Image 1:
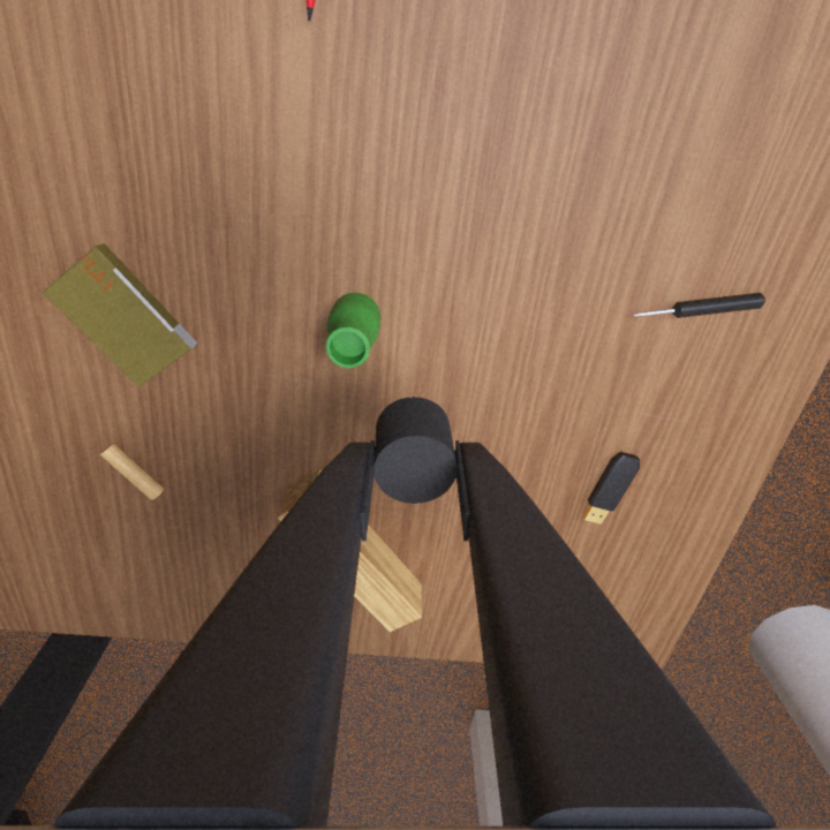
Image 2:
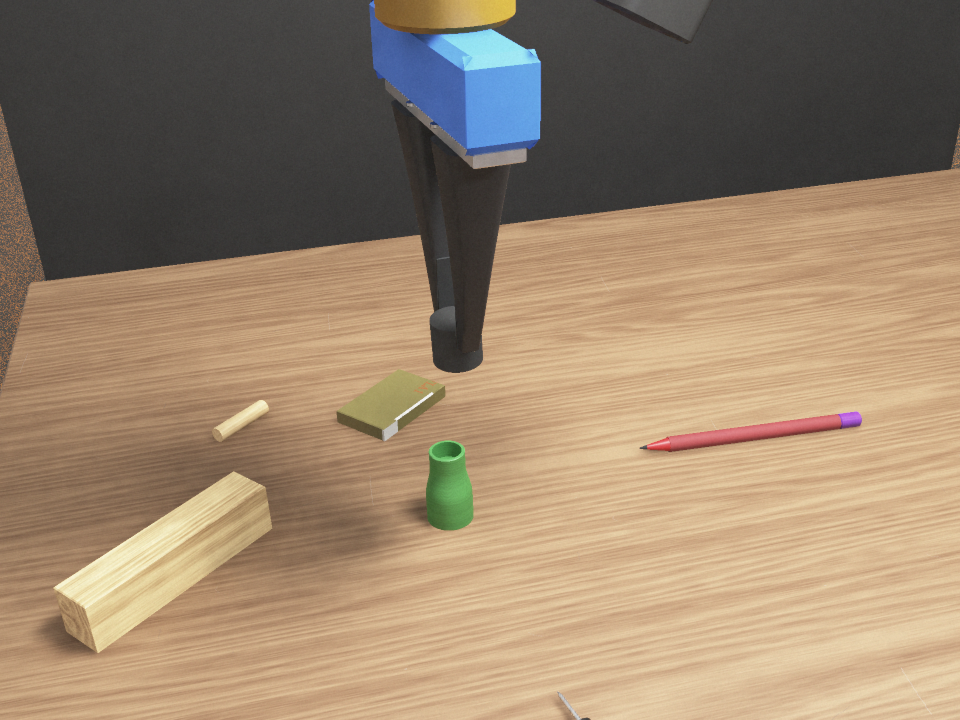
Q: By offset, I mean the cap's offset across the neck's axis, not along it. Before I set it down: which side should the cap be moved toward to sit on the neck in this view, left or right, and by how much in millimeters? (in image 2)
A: Left, 8.4 millimeters

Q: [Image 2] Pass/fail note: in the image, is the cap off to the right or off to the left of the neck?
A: Off to the right

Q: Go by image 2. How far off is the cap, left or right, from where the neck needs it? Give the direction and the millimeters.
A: 8.4 mm right

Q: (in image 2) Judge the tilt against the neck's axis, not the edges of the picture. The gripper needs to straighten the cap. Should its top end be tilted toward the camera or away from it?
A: away

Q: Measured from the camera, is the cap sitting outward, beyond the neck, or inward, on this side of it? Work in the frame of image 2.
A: Inward
